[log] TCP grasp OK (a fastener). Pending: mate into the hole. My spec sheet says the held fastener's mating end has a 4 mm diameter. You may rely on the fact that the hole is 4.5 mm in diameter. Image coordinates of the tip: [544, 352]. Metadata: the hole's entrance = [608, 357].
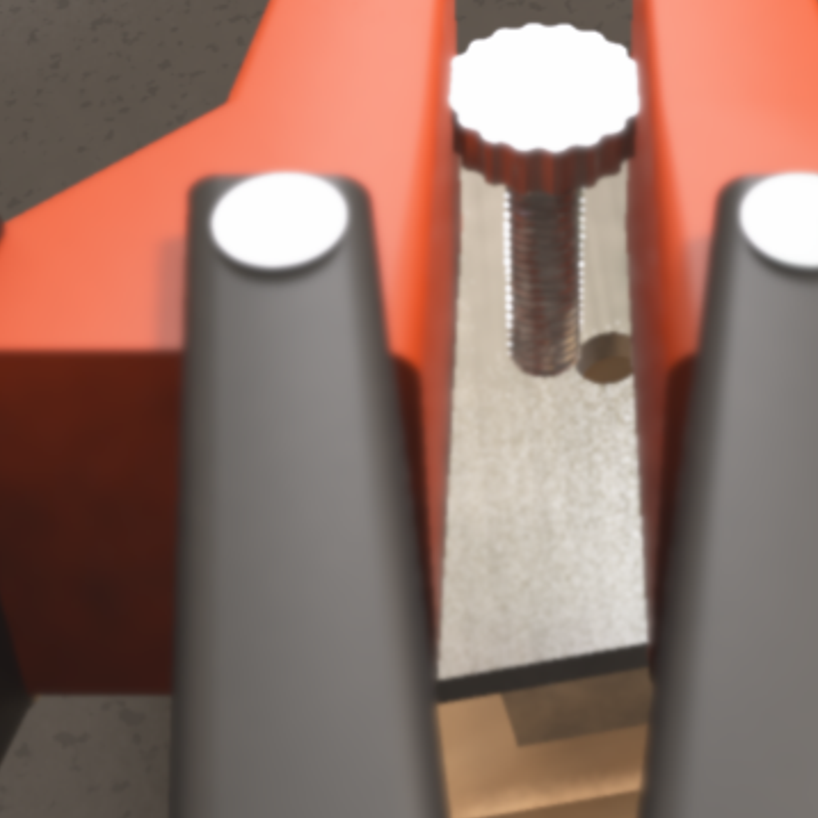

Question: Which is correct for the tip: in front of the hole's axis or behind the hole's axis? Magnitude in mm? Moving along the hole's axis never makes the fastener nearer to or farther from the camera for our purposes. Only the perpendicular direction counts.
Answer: In front, 12 mm
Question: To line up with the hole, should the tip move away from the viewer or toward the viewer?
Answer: Away
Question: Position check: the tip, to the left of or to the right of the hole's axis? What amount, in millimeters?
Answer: Left, 4 mm
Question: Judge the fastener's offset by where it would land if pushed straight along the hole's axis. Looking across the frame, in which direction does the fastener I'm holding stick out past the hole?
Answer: To the left.
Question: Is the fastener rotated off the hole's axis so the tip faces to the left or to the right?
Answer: Left
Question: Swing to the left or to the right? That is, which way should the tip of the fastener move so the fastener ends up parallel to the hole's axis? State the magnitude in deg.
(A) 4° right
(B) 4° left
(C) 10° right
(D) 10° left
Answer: C
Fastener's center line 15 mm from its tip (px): [544, 140]
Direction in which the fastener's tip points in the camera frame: [0.00, 0.79, 0.61]
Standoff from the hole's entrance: 15 mm
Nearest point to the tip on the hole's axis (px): [571, 190]
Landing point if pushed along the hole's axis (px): [587, 521]
